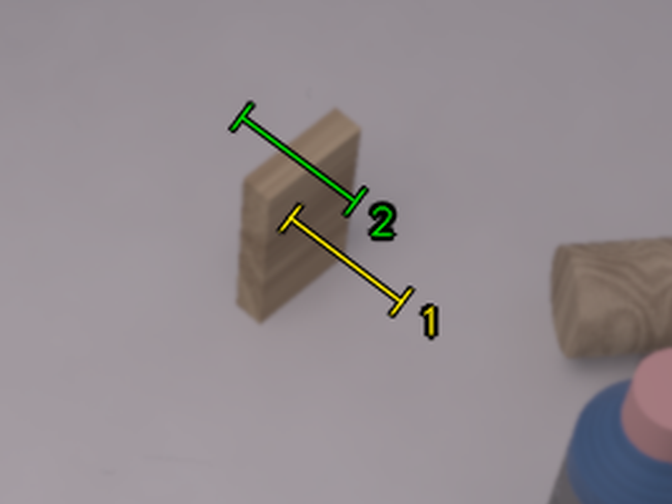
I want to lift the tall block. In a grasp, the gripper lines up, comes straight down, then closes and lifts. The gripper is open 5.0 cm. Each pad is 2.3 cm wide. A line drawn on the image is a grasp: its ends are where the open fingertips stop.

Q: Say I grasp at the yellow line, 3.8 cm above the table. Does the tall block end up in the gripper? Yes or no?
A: No
